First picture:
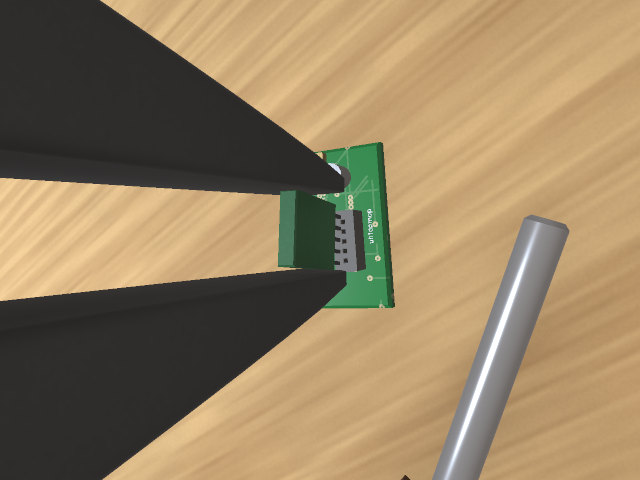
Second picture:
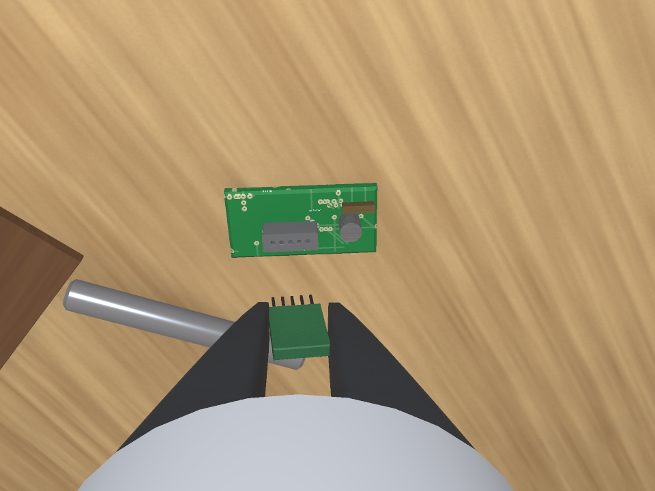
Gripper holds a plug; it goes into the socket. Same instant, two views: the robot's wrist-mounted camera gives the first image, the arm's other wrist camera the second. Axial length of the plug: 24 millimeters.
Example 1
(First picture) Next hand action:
Swing the plug's back end 7° toward the bottom of the picture, pivoting on its tip. Turn it 3° anticlockwise, as seen from its back end. Move the plug 6.2 mm away from the viewer. Then guide it straight in.

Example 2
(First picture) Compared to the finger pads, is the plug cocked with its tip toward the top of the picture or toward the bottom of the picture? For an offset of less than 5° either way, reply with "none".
Down

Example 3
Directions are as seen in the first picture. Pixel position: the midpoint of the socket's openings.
(344, 241)

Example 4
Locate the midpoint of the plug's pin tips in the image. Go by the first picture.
(339, 240)

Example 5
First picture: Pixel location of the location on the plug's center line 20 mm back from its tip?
(296, 230)

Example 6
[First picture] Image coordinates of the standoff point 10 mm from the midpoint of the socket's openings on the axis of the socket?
(329, 242)

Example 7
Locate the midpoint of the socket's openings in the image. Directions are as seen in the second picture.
(290, 242)

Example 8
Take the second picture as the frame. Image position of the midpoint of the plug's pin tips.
(291, 297)

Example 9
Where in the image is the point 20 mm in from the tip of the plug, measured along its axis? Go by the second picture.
(300, 343)

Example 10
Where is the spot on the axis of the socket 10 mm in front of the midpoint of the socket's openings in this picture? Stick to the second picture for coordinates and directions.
(289, 260)

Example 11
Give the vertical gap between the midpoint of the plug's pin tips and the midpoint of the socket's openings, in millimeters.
18.7 mm

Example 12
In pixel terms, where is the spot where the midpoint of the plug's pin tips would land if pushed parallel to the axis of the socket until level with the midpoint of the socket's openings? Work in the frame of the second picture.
(292, 260)

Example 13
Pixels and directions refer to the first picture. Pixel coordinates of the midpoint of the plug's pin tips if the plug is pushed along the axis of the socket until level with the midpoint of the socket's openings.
(366, 238)
